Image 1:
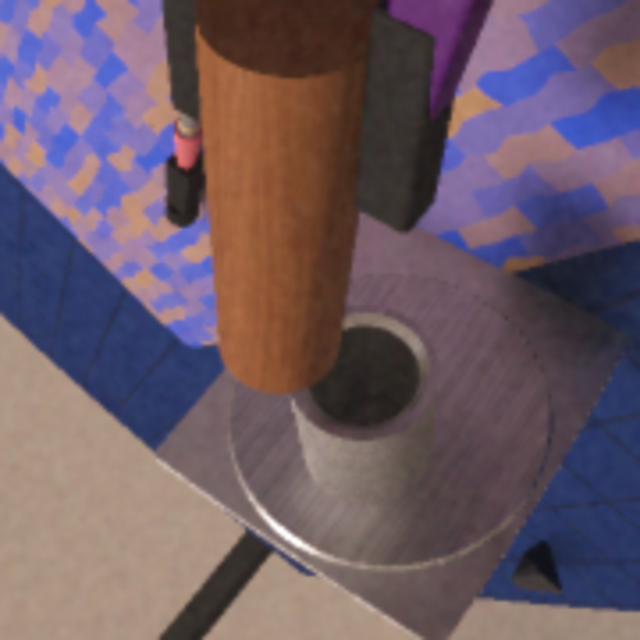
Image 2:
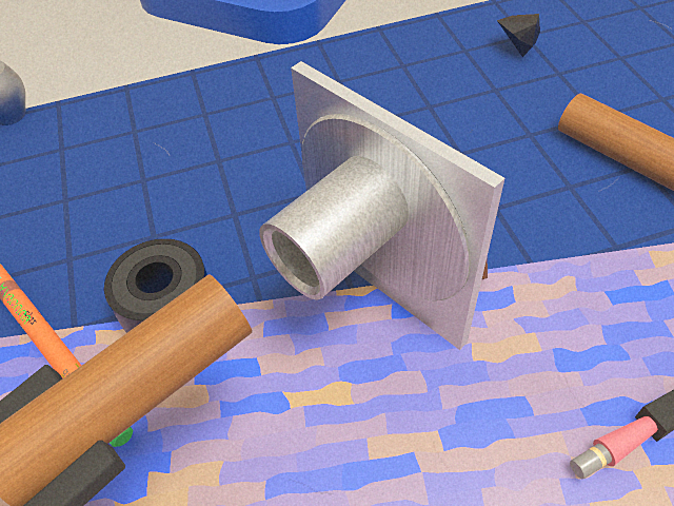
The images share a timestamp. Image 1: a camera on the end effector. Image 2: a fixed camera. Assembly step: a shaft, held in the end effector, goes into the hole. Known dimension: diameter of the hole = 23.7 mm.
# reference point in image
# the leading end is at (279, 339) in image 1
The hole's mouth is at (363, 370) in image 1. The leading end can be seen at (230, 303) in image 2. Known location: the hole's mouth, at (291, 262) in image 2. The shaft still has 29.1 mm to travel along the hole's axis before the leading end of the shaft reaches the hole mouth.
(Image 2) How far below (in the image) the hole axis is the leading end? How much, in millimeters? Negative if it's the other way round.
-2
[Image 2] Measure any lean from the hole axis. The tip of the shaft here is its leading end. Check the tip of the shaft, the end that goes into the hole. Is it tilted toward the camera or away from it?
Toward the camera
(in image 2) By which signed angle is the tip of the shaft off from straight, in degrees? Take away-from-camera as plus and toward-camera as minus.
-6.7°
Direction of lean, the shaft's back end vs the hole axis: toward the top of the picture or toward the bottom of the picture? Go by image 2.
Up
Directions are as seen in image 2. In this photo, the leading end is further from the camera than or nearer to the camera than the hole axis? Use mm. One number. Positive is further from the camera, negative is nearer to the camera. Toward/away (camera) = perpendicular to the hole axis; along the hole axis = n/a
-16
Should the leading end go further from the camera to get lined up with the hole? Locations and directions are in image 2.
Yes
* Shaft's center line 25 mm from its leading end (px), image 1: (282, 260)
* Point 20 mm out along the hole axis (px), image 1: (360, 322)
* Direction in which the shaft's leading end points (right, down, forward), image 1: [-0.02, 0.60, 0.80]
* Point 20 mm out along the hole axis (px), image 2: (246, 299)
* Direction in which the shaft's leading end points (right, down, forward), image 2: [0.76, -0.57, 0.30]
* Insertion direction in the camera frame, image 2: [0.70, -0.58, 0.41]
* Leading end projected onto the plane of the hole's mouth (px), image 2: (301, 246)
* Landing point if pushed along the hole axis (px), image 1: (294, 407)
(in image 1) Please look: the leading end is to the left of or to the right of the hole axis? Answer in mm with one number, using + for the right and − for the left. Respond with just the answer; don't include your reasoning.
-15
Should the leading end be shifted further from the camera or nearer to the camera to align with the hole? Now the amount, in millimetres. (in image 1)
6 mm further
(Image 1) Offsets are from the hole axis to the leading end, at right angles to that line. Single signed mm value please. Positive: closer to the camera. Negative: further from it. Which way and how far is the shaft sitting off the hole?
6
